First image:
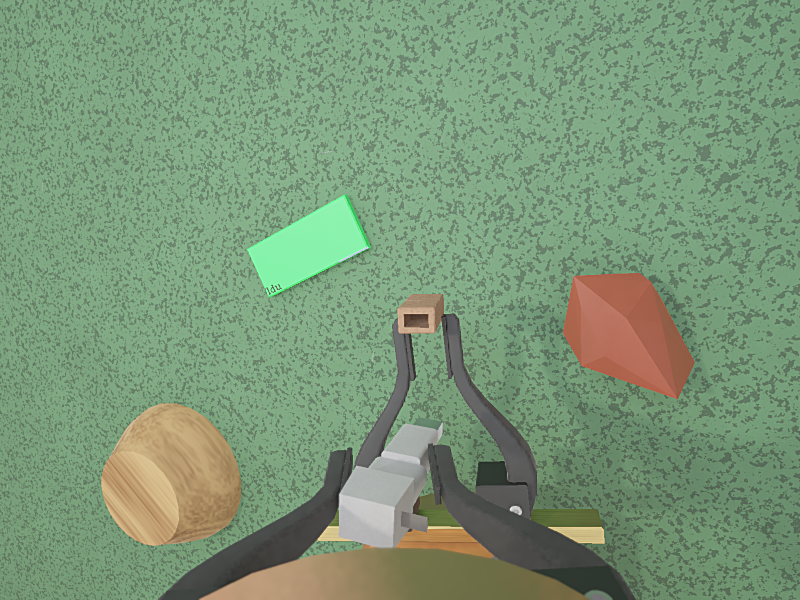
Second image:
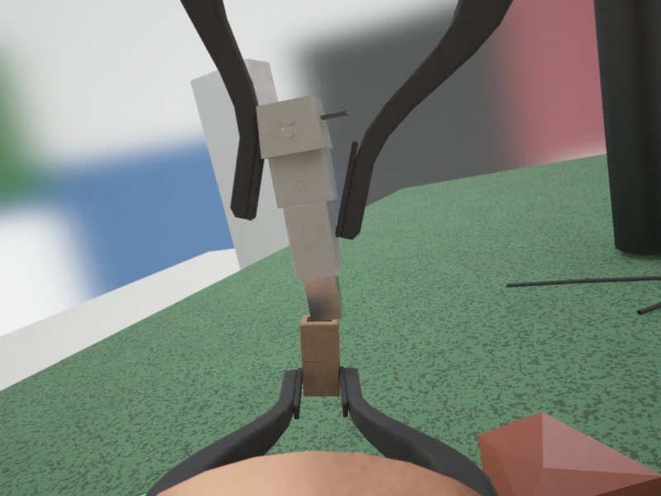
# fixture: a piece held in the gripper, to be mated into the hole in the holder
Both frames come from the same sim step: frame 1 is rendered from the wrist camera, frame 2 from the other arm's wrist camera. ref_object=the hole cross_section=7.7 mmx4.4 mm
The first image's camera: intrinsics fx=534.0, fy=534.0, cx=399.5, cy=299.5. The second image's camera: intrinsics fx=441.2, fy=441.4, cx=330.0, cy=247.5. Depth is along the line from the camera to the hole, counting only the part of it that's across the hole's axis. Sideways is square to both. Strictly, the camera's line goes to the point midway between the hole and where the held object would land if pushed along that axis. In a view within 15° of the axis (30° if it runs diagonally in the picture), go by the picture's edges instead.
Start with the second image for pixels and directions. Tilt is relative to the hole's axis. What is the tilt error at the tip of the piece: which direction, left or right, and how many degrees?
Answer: Right, 8°
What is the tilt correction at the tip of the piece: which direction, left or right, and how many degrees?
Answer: Left, 8°
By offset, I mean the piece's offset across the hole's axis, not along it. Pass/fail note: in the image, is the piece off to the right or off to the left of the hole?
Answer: Off to the right
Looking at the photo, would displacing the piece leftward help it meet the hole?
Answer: Yes
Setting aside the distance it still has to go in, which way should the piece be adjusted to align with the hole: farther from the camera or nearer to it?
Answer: Farther
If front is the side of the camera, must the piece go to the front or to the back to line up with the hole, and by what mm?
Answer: To the back, 29.3 mm.
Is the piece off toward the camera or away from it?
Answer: toward
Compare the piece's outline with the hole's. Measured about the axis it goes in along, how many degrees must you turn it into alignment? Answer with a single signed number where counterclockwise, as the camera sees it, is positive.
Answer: +5 degrees
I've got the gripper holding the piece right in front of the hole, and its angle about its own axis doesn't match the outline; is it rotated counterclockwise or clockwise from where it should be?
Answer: It's rotated 5° clockwise from where it should be.
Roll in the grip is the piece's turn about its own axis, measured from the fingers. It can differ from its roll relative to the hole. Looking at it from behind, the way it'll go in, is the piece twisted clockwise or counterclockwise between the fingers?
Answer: clockwise
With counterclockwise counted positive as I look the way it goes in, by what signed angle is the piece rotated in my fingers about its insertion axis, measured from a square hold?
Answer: -5°
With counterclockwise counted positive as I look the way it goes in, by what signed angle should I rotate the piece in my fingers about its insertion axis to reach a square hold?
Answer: 5°
